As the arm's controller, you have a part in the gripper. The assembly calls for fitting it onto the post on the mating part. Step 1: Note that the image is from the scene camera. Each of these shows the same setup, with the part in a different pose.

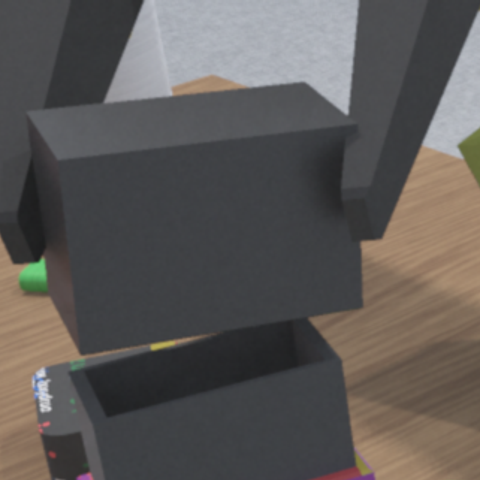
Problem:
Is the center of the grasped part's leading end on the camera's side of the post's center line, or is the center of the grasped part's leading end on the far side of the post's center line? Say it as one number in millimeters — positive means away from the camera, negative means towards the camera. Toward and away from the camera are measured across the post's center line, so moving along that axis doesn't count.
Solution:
2.6
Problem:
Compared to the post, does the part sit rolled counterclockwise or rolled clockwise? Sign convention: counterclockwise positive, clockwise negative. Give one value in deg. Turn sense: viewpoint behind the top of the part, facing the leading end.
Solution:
1
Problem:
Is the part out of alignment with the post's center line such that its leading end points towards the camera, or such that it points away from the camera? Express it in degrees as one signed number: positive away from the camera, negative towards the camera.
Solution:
-1
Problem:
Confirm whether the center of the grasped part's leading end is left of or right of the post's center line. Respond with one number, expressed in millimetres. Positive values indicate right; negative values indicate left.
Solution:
1.9
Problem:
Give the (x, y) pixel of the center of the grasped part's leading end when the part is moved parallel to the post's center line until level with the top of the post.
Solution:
(214, 356)

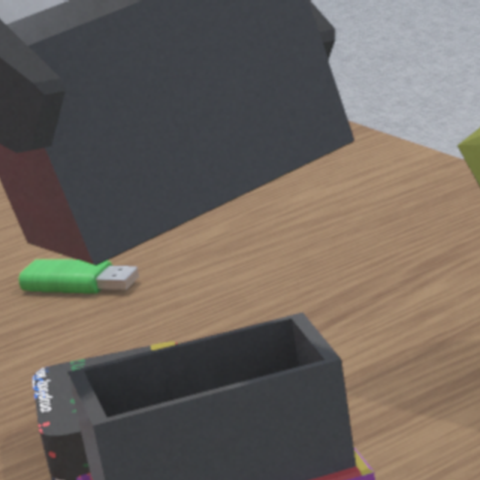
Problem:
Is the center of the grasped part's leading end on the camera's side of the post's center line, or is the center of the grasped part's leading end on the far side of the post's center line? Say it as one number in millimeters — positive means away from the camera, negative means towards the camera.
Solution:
-5.5
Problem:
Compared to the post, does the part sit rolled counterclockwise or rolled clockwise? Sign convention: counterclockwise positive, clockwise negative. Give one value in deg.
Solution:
14
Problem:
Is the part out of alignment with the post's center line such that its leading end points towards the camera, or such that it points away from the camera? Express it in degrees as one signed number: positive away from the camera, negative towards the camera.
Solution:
-5
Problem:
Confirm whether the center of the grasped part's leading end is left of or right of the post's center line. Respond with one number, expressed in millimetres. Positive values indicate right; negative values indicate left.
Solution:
2.9
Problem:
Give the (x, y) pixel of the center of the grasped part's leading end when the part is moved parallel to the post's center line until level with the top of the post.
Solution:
(225, 377)

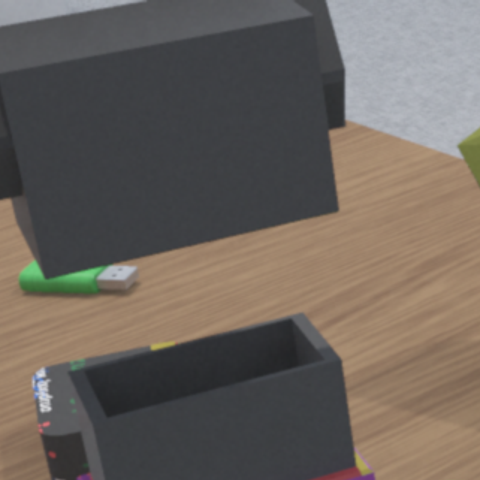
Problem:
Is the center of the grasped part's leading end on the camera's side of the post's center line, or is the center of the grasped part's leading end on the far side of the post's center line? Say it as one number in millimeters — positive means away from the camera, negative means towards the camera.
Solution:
0.0
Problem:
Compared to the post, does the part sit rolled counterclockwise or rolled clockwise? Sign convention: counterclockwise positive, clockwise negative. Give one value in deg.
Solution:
0
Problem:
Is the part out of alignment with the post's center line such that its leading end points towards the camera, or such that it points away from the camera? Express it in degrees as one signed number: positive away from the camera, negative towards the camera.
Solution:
0
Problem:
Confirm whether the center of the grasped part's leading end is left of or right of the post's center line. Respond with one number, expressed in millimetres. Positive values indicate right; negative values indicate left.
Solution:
0.0
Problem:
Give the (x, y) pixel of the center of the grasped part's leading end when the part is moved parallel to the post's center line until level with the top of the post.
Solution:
(203, 365)

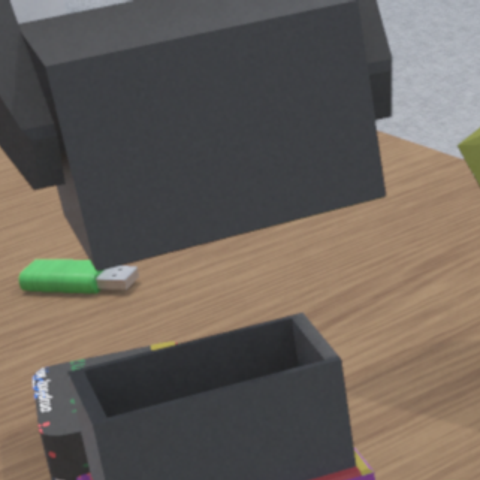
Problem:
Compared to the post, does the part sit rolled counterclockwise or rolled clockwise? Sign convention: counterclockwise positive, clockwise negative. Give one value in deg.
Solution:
0
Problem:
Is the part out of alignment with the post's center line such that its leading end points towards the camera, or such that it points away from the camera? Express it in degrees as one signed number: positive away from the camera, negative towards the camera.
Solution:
0
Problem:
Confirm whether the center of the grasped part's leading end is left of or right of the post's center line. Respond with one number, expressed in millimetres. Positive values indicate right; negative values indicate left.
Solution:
7.1
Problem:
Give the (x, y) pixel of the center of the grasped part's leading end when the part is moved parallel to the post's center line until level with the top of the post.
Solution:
(250, 361)

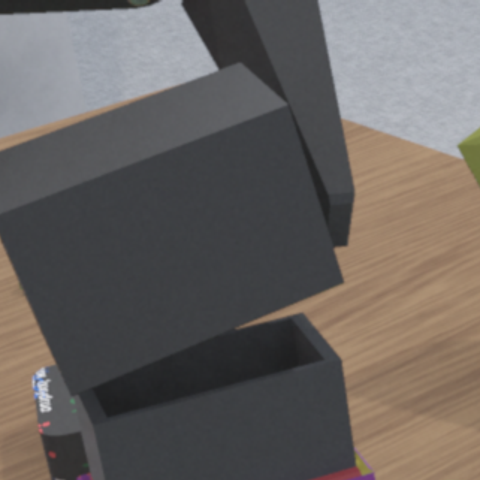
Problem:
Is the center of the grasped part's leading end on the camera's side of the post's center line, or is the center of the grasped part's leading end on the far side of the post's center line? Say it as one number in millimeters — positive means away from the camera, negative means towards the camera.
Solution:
0.0
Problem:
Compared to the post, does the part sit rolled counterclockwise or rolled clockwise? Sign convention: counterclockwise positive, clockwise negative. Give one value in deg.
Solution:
0
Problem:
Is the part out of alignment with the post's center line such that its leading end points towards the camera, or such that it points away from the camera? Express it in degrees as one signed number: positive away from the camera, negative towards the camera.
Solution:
2
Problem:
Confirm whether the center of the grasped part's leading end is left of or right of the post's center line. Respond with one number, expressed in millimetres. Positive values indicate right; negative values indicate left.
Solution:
-0.4
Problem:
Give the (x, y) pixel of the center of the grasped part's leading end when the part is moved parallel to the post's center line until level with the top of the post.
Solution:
(201, 365)

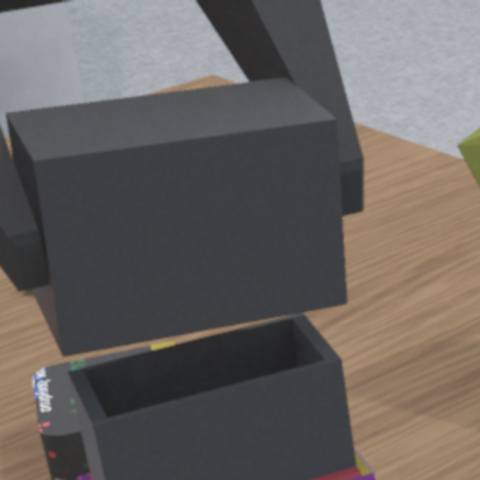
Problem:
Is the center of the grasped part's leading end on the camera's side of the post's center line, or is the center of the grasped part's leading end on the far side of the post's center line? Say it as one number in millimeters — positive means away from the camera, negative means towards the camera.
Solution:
2.7
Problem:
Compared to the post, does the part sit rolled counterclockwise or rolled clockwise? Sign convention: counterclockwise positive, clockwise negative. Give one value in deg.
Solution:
0
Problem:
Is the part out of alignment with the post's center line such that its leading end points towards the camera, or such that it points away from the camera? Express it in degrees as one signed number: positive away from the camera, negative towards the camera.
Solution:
-1
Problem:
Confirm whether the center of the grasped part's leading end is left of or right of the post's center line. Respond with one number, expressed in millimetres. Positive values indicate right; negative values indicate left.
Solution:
-0.3
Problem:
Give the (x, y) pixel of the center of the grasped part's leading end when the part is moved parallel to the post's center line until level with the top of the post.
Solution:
(200, 358)

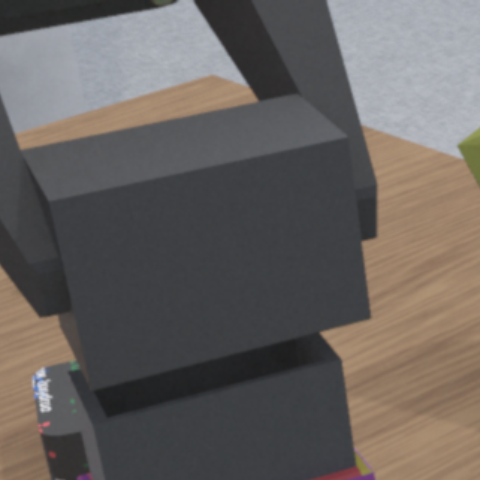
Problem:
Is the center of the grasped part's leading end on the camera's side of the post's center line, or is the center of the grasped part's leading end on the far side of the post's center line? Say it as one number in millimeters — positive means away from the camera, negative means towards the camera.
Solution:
0.7
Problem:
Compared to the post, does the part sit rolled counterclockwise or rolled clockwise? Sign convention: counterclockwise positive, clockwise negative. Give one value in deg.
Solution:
0
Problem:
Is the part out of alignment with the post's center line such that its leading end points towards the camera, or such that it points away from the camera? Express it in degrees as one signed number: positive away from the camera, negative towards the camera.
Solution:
0
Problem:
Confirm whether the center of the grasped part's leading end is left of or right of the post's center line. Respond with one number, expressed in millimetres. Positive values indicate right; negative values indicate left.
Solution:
2.8
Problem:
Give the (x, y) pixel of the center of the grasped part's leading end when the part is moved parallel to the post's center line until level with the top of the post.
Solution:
(221, 360)

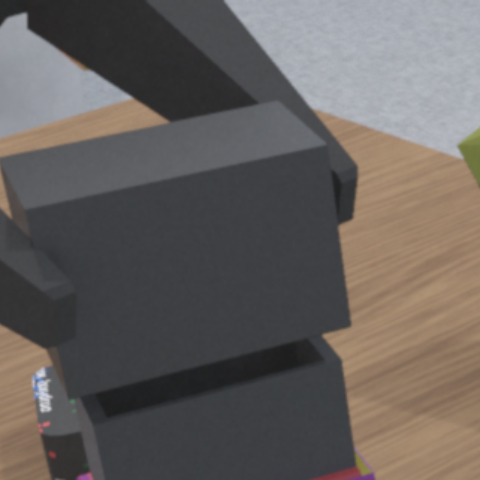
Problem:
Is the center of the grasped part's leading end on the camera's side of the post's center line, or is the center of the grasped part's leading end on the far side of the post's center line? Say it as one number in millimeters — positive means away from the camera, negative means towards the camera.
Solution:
-0.2
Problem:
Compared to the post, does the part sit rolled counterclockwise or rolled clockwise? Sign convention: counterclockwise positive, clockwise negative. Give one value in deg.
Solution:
0
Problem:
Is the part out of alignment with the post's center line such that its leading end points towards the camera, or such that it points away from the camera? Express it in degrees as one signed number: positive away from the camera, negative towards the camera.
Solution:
0
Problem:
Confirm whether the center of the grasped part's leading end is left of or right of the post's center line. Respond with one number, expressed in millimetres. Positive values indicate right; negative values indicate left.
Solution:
-0.5
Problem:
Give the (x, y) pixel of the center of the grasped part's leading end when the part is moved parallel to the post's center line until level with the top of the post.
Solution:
(200, 366)
